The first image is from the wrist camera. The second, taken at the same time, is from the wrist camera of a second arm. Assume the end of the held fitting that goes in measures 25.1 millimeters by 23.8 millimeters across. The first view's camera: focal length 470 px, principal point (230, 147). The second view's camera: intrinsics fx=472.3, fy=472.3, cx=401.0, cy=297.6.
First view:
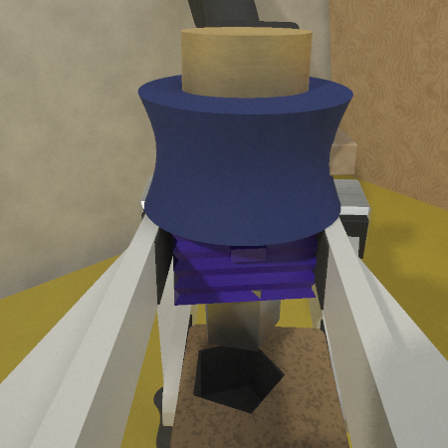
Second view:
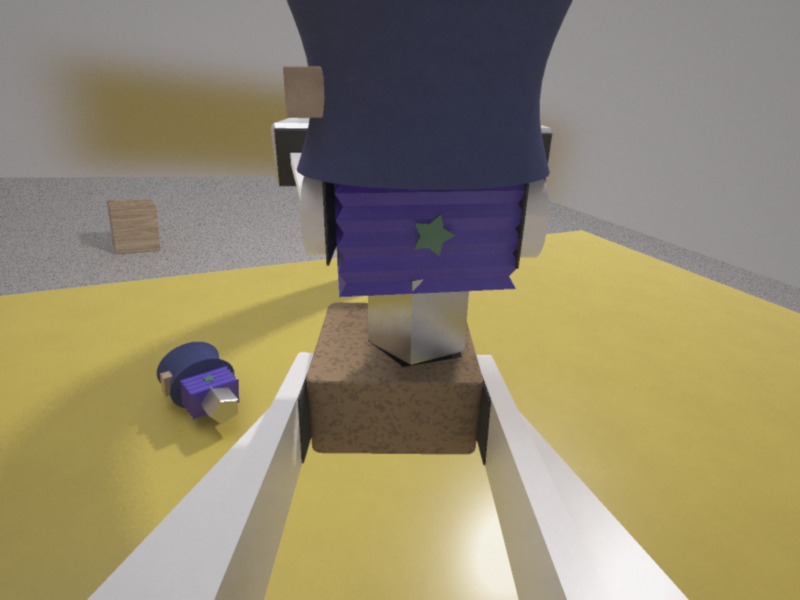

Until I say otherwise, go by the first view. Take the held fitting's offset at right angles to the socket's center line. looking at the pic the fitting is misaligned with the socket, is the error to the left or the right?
to the right

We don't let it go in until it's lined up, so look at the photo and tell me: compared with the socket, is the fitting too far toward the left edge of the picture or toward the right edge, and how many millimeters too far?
Toward the right edge, 1 mm

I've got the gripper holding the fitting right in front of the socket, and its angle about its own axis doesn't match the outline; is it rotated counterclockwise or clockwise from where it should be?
It's rotated 8° counterclockwise from where it should be.

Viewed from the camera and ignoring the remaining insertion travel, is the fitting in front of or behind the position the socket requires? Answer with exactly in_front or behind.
behind

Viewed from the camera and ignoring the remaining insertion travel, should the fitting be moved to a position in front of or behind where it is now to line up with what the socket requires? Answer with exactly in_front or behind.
in_front

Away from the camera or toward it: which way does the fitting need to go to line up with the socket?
toward
